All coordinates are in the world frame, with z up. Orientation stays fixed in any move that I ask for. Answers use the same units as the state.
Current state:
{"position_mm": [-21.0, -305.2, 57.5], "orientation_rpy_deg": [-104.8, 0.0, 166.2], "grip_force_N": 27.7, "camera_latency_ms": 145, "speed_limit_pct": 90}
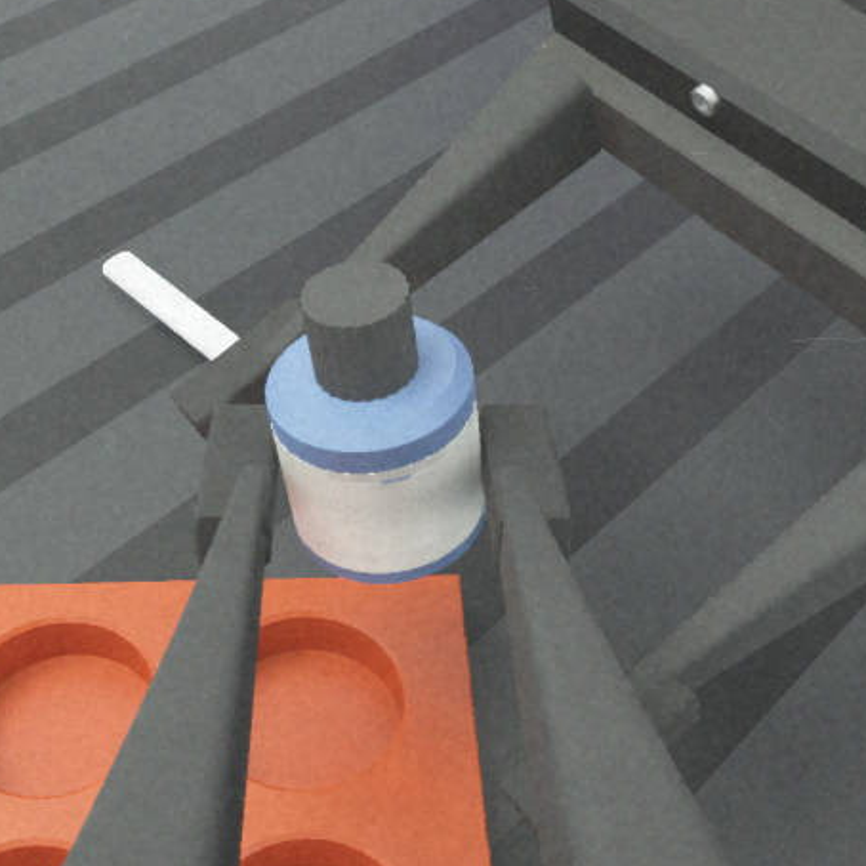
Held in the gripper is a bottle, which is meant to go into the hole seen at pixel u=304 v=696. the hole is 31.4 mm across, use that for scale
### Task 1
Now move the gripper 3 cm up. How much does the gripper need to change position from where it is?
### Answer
[0.0, 0.0, 30.0]
